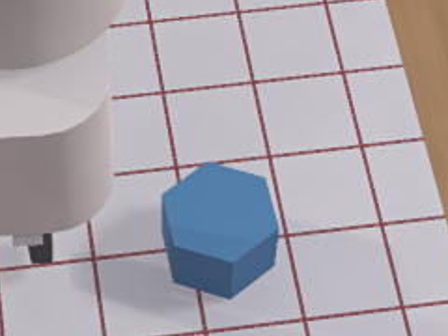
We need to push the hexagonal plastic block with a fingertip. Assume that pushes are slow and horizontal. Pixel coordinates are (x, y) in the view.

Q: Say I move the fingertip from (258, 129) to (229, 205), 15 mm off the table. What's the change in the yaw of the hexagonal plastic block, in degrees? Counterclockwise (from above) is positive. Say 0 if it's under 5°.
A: 0
